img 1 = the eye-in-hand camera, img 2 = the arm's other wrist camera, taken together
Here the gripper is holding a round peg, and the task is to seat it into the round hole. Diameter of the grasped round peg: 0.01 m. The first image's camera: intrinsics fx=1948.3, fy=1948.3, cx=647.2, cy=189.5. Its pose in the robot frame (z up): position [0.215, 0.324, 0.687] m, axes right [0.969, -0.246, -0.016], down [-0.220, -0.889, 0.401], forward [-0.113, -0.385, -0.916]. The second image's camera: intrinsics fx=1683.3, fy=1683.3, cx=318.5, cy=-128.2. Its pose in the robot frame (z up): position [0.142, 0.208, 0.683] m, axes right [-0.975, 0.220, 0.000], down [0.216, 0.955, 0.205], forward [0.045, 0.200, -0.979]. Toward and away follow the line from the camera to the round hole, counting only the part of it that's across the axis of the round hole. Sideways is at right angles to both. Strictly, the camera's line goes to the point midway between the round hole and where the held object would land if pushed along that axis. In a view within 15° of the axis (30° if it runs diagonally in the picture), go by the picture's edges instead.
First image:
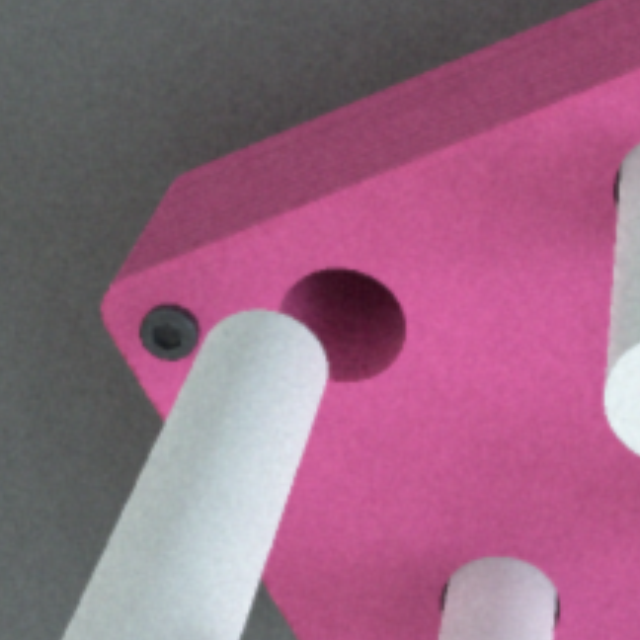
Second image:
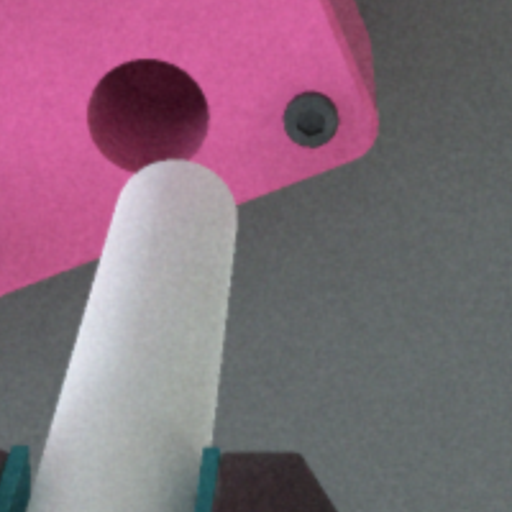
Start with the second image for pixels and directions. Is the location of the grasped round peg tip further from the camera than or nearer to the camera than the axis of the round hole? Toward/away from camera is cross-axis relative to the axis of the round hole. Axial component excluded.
further
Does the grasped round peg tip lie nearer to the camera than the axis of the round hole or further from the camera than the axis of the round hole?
further
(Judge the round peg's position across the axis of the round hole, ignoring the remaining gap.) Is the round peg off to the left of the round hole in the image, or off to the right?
It's off to the right.
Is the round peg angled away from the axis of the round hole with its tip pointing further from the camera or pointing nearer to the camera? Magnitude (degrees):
0°
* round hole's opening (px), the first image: (341, 325)
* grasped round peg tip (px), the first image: (263, 366)
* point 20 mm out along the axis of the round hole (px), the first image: (300, 448)
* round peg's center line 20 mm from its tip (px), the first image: (206, 507)
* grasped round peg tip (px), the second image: (176, 217)
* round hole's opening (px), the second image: (148, 117)
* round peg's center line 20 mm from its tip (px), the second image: (153, 331)
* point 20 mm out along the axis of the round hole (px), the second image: (122, 205)
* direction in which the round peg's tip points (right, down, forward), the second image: [0.00, -0.21, 0.98]
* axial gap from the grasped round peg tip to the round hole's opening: 13.7 mm
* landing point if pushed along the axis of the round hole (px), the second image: (189, 155)
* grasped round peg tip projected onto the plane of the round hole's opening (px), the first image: (295, 288)
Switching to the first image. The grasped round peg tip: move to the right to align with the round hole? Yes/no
yes
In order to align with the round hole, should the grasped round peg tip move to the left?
no
